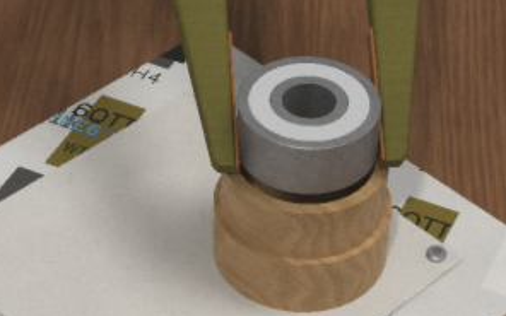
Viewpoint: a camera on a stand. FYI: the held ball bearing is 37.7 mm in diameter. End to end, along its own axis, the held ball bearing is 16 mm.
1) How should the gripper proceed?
It's lined up and straight, so slide it straight in.
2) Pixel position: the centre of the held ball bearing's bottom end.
(306, 145)
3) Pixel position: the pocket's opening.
(305, 155)
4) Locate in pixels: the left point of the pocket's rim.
(235, 150)
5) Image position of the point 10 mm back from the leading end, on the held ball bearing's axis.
(308, 117)
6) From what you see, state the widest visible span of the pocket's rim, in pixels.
141
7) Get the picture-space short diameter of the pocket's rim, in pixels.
94
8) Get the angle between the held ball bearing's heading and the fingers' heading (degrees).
64
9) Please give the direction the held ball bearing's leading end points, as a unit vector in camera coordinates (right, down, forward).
[-0.02, 0.76, 0.65]
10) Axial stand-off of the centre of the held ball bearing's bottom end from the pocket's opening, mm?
3.5 mm
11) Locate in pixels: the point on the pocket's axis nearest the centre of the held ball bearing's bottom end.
(306, 145)
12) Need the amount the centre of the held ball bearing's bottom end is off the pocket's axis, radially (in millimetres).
0.0
